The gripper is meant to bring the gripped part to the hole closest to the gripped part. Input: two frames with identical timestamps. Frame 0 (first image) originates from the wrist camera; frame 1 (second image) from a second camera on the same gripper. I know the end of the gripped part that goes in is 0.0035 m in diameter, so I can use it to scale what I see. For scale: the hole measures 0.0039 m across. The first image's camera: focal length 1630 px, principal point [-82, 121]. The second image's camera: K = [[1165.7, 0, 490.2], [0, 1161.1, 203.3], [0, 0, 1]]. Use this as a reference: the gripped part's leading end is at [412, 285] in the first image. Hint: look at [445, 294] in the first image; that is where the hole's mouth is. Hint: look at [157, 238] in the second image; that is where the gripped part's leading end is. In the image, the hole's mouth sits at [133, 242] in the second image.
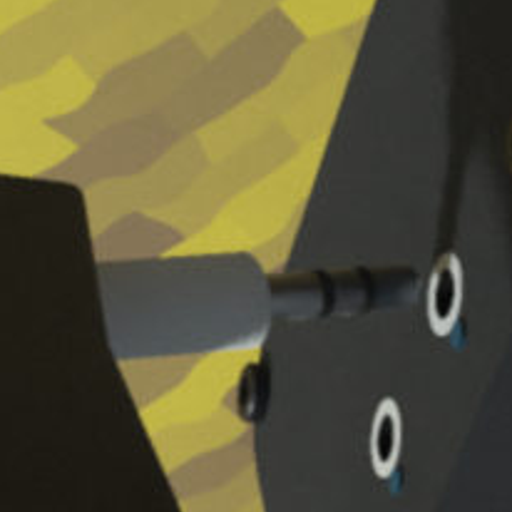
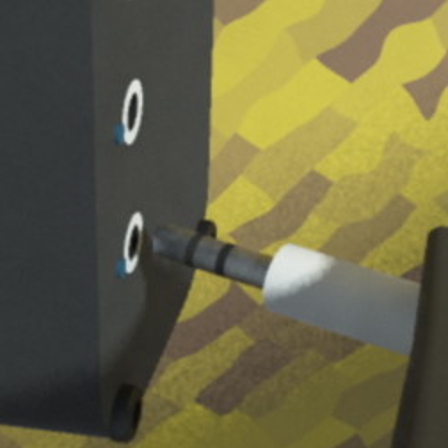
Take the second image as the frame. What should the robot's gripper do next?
Swing the gripped part's back end 9.3° toward the top of the picture and 15.2° away from the viewer, pivoting on its tip. Shift the gripped part 1 mm toward the bottom of the picture and 1 mm toward the viewer. Then push it straight in.
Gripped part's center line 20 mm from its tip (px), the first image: [171, 305]
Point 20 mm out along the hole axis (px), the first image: [183, 258]
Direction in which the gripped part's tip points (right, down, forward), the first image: [0.95, -0.04, 0.30]
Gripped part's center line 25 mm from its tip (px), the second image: [380, 309]
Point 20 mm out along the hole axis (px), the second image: [328, 268]
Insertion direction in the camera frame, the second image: [-0.99, -0.14, -0.05]
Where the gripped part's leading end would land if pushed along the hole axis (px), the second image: [135, 235]
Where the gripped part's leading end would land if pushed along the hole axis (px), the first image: [440, 289]

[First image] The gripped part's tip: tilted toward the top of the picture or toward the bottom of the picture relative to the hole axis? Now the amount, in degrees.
Up, 10.7°

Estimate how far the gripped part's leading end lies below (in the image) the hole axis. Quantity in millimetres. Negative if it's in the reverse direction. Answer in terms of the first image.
0
